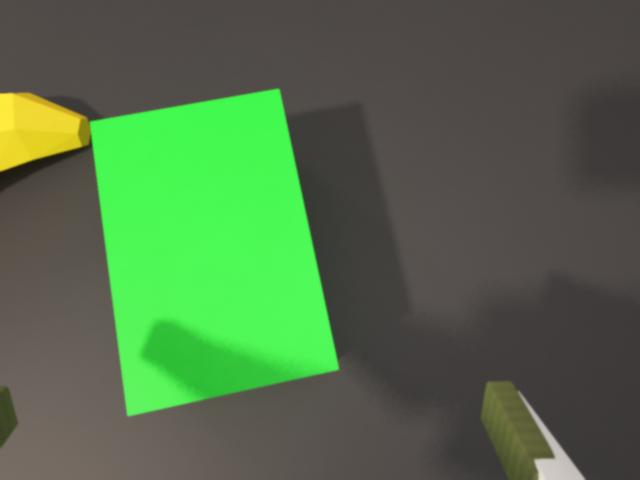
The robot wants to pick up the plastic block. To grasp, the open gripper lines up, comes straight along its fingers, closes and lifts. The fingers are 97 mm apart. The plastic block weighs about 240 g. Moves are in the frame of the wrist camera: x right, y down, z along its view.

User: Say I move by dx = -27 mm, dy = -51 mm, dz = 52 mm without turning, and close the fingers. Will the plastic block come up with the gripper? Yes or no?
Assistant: Yes

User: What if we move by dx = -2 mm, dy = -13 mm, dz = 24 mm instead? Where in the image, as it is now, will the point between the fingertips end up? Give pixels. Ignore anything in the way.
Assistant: [258, 322]

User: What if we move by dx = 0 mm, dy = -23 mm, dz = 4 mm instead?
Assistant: [255, 291]

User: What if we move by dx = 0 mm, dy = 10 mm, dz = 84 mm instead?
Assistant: [282, 357]

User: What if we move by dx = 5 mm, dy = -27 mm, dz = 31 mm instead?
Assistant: [285, 265]

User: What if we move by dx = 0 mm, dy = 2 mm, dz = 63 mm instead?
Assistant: [277, 348]

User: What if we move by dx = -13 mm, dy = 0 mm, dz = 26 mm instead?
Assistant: [215, 370]

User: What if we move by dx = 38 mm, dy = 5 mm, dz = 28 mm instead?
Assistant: [410, 386]
